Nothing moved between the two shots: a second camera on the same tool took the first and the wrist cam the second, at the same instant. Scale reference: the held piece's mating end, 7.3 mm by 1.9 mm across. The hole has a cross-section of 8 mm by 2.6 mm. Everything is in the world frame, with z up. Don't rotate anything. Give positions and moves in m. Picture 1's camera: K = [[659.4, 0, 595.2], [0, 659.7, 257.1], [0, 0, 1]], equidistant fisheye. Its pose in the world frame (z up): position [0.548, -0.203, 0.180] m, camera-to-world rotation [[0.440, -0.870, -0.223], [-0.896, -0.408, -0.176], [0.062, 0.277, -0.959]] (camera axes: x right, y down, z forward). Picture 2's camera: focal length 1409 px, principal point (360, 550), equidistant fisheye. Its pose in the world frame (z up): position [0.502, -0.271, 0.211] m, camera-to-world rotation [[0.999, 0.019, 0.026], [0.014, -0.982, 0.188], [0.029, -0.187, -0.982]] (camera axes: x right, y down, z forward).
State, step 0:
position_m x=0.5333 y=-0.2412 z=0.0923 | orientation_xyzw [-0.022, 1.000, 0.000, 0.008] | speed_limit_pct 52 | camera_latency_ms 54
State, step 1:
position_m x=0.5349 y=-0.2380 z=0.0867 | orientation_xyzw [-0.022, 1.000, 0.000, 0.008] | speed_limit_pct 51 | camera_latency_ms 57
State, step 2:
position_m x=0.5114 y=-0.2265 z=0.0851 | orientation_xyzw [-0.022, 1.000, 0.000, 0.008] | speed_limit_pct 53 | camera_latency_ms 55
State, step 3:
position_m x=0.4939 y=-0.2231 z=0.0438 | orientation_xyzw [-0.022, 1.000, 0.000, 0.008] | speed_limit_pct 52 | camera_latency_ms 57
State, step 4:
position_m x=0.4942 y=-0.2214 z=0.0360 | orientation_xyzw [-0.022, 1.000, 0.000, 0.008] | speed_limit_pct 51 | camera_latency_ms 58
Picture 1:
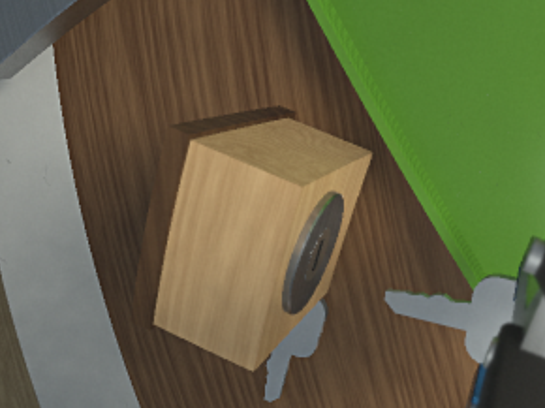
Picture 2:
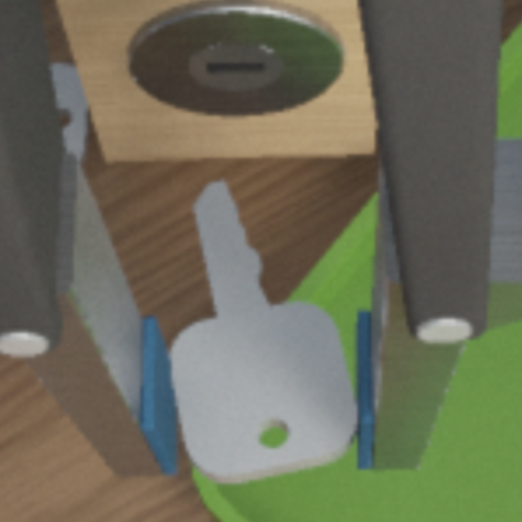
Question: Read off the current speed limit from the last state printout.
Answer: 51%
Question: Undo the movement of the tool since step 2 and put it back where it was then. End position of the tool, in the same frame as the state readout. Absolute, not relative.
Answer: x=0.5114 y=-0.2265 z=0.0851
